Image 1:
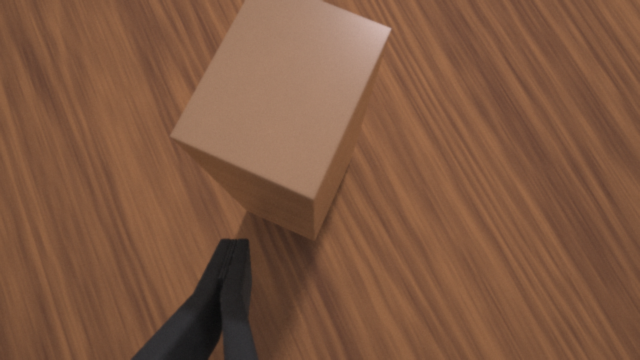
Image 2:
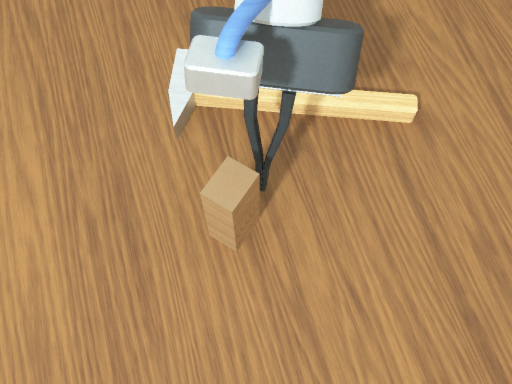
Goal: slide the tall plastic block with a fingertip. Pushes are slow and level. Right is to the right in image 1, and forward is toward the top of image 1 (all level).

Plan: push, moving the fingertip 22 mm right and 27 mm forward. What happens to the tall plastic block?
It slides, and turns counterclockwise by about 15° (seen from above).
